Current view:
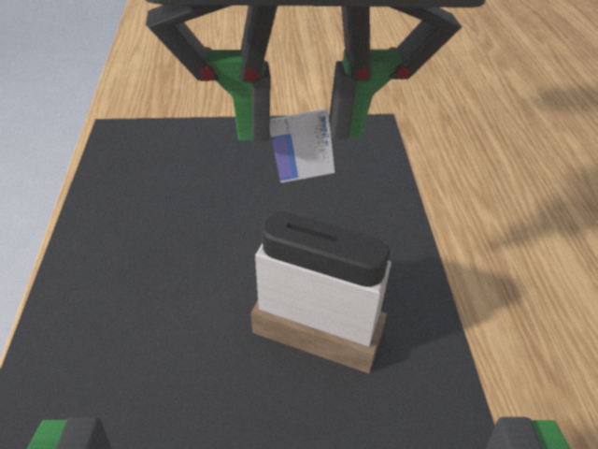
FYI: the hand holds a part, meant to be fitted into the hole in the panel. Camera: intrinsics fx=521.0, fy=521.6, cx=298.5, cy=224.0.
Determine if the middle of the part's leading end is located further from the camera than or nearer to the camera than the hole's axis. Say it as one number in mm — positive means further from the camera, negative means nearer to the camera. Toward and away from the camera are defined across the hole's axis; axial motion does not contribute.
+8
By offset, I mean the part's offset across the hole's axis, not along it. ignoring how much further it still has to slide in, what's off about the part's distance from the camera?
it's too far
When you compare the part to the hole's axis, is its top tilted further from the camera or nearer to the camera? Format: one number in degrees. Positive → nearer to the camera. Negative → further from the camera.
+1
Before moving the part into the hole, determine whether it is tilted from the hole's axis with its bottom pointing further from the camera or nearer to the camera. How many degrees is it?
Further, 1 deg
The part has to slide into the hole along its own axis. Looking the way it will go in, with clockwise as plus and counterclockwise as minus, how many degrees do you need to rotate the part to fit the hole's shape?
+28°
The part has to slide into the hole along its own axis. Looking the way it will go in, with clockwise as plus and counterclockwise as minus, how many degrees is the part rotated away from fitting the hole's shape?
-28°
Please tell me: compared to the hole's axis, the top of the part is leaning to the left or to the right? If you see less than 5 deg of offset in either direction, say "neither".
Left
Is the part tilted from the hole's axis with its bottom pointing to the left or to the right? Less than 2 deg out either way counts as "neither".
Right
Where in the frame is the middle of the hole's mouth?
(311, 232)
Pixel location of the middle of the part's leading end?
(307, 176)
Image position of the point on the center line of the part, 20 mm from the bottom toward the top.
(301, 139)
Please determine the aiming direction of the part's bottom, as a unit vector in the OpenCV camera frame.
[0.13, 0.69, 0.71]
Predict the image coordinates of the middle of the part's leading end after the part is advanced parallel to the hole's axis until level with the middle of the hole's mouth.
(305, 219)
